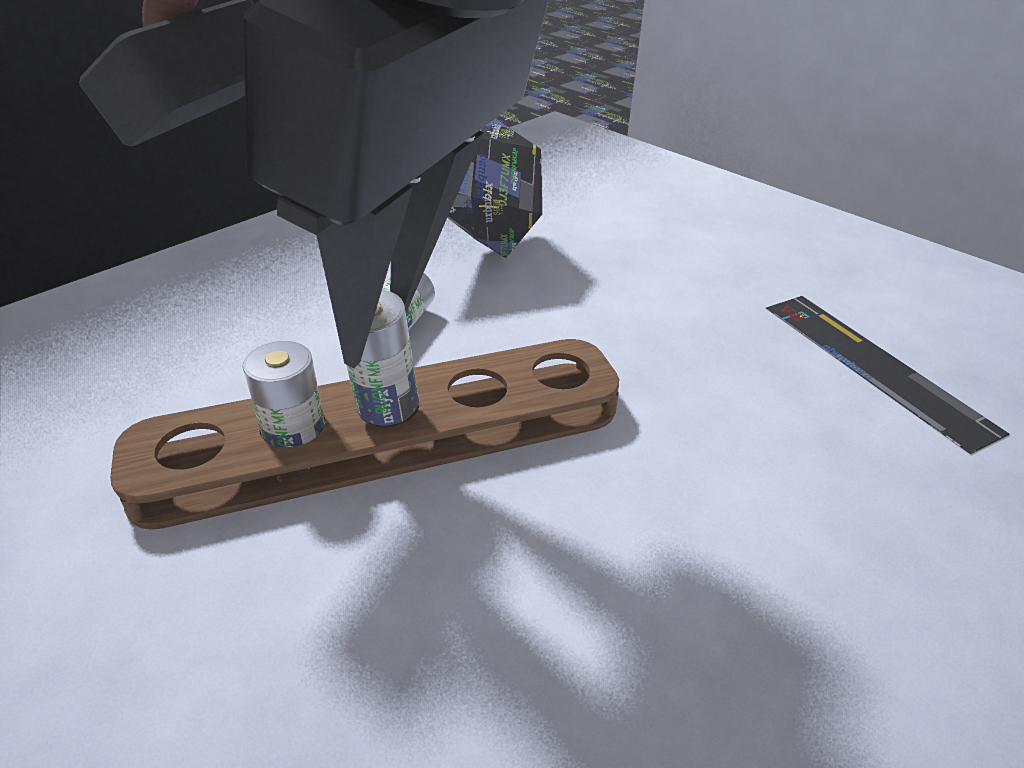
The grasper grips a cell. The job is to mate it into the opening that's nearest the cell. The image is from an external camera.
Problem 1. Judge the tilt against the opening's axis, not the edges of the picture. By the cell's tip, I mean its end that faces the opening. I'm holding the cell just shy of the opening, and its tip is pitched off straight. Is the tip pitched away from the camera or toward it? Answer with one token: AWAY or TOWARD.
AWAY
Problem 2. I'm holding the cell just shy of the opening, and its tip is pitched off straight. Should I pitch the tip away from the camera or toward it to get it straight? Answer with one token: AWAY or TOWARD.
TOWARD
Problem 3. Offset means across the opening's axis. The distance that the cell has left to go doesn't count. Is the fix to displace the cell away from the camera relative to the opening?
Yes
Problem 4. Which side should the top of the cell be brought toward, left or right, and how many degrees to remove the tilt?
Right, 3°
